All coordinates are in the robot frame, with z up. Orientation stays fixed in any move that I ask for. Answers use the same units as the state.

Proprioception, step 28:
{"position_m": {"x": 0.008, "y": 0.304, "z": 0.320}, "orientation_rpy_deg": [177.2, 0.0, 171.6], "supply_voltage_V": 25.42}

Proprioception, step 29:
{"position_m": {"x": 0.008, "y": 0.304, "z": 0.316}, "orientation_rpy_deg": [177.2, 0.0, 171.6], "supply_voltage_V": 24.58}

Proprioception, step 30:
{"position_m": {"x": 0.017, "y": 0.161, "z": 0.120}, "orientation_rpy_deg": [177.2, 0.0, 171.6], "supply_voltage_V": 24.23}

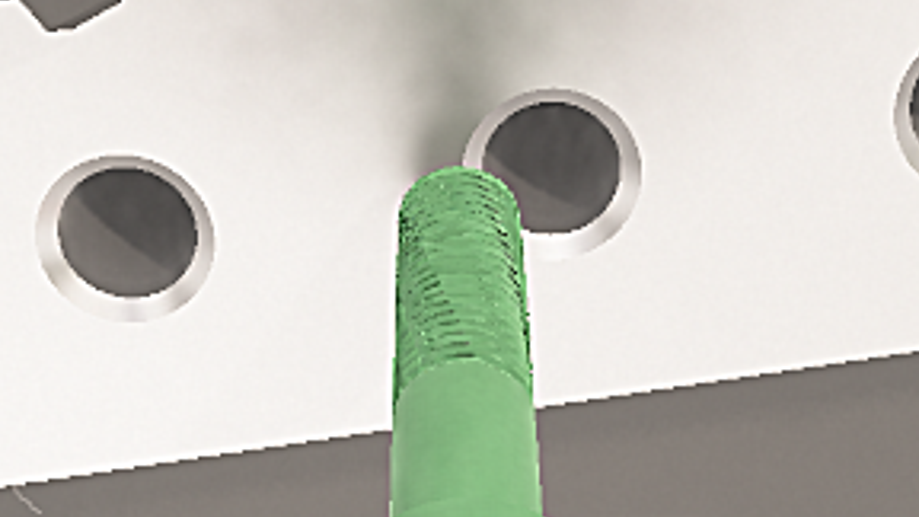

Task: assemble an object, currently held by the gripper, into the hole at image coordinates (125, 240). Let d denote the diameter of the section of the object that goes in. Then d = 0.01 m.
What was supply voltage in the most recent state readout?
24.23 V
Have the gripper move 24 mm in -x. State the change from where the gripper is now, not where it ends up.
{"x": -0.024, "y": 0.000, "z": 0.000}
